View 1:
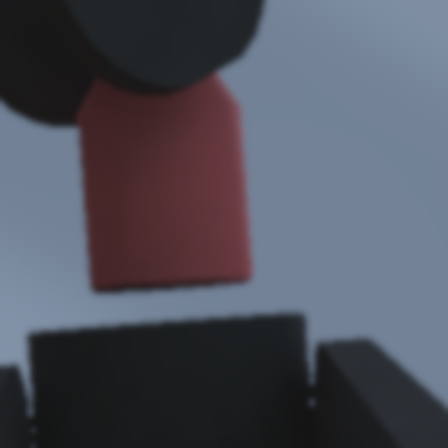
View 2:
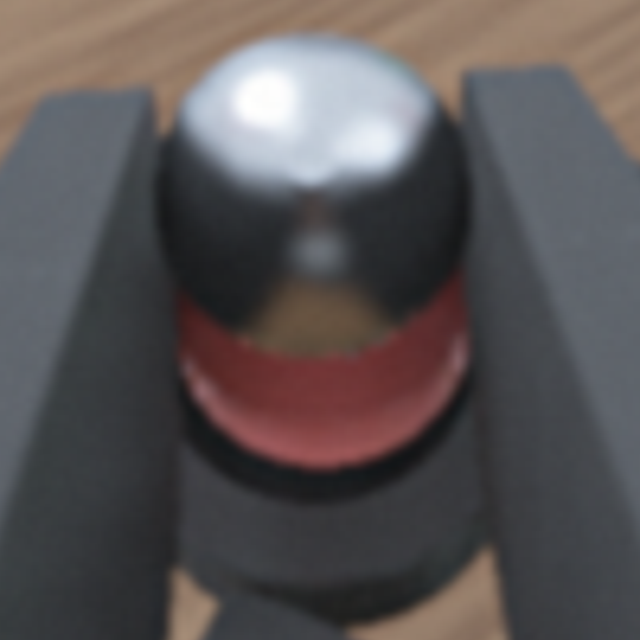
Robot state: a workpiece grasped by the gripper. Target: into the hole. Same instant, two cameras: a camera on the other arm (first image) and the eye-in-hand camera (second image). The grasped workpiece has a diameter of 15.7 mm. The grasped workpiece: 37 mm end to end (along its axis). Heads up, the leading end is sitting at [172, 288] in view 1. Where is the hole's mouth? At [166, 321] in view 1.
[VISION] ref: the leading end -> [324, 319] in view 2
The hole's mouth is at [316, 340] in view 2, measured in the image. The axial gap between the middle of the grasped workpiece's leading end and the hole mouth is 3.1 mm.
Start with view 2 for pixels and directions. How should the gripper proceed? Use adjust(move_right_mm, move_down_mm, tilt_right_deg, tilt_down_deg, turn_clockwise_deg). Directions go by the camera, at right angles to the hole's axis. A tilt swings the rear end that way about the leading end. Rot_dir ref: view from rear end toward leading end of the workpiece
adjust(-0.4, 0.6, 0, 0, 0)
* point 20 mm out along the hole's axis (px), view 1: [151, 113]
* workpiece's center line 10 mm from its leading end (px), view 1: [164, 184]
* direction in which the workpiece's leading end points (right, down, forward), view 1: [0.07, 1.00, 0.00]
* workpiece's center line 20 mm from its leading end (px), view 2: [318, 243]
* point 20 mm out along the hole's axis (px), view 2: [309, 269]
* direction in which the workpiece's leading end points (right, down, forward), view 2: [-0.07, 0.27, 0.96]
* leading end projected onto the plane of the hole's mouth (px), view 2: [325, 329]
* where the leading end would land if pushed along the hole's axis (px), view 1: [174, 321]
